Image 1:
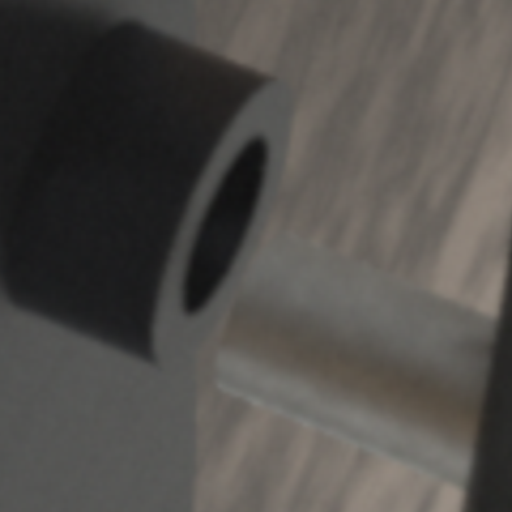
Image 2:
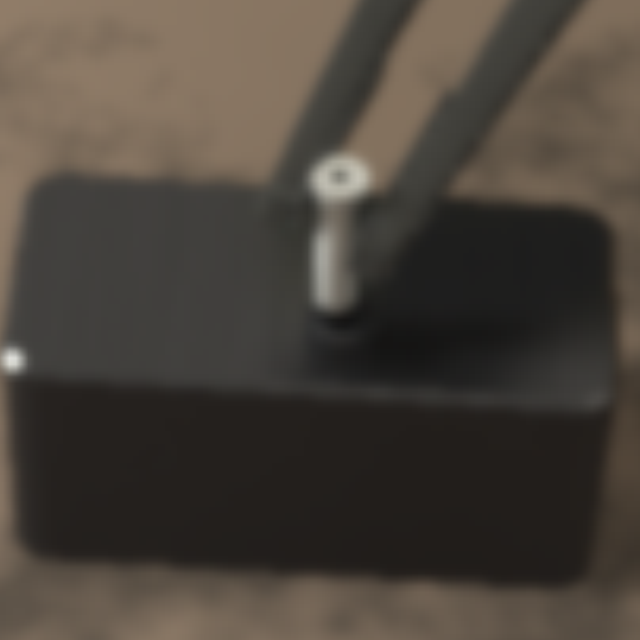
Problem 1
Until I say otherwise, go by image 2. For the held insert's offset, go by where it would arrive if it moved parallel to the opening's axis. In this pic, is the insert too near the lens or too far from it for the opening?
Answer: Too far
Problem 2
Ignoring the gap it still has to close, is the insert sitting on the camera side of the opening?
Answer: No
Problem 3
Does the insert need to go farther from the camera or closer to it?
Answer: Closer to the camera, by 2 mm.
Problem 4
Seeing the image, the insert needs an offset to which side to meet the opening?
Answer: The right
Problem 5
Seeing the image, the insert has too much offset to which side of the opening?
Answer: The left
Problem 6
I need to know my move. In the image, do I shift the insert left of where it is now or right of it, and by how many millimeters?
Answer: Right of it, 1 mm
